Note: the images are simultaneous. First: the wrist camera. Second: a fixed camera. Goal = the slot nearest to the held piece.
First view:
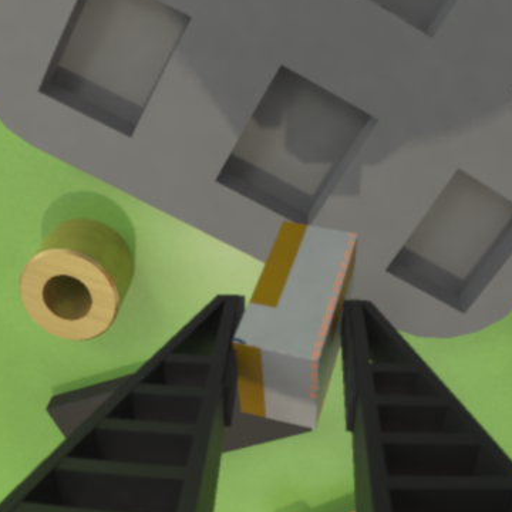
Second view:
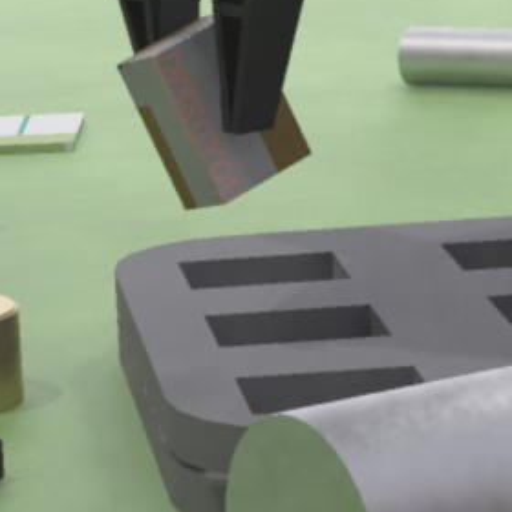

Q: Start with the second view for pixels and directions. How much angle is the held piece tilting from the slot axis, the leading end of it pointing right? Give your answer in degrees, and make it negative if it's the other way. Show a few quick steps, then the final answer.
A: Leading end at (248, 182)
20 mm back along its center line: (184, 46)
If it were straight, that would be at (241, 32)
The difference has a component of 58.3 px left
At about 7.74 px/mm, that's 58.3 / 7.74 = 7.5 mm
Its tail end leans asin(7.5 / 20) = 22° that way, so its leading end points right
=> 22
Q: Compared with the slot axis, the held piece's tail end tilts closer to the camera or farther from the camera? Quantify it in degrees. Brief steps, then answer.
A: If it were straight, the held piece would be seen about 78° from end-on
It's seen about 80° from end-on
Its tail end leans 80 - 78 = 2° farther from the camera, so its leading end points closer to the camera
=> 2 deg farther
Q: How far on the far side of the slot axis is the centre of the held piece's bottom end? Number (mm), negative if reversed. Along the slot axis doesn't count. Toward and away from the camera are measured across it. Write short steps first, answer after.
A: The second view: leading end at (248, 182), slot at (296, 325)
The first view: leading end at (319, 266), slot at (295, 150)
Let g be the gap along the axis, d the offset away from the second view's camera, and s the offset to the right in the second view
s ≈ -5.4 mm
In the second view it looks 19.1 mm out along the axis: 0.97 g + 0.24 d = 19.1
In the first view it looks 4.7 mm across the axis (right is positive): -0.84 d + 0.54 s = 4.7
Solving: g = 21.9 mm, d = -9.1 mm
=> -9.1
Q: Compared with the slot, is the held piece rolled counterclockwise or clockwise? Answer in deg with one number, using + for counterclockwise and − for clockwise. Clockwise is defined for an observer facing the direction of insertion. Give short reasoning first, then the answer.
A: Across its leading end, its midline runs from (205, 207) to (291, 157)
Matched to the slot, that would run from (196, 206) to (300, 157)
So it's rolled about 27° counterclockwise
=> 27
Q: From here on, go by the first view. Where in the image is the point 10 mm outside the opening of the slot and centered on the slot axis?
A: (293, 171)
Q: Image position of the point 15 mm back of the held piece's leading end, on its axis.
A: (290, 347)
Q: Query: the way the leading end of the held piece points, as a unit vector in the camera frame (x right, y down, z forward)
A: [0.26, -0.72, 0.64]
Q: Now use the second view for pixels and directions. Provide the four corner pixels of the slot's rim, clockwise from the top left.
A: (203, 315), (369, 304), (392, 335), (219, 347)
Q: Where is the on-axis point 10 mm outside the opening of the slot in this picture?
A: (293, 253)
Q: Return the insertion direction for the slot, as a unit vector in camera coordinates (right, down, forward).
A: [0.08, 0.97, 0.21]
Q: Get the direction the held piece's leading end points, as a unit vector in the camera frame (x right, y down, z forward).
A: [0.44, 0.89, 0.12]
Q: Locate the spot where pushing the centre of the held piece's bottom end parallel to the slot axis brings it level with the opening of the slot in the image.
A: (255, 343)
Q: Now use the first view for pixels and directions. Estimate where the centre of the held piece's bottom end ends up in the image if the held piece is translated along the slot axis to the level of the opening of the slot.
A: (318, 204)
